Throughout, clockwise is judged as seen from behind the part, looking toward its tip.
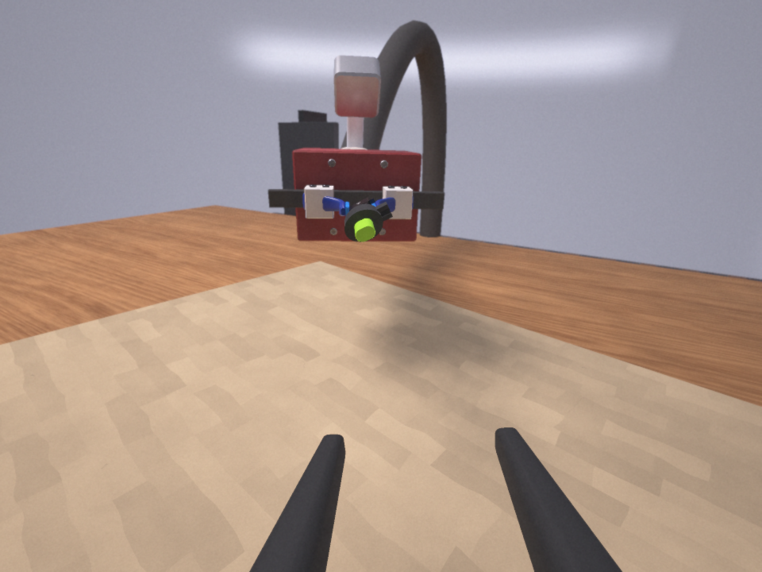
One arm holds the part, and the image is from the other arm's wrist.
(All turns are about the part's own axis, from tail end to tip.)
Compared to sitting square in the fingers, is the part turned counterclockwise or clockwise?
Clockwise
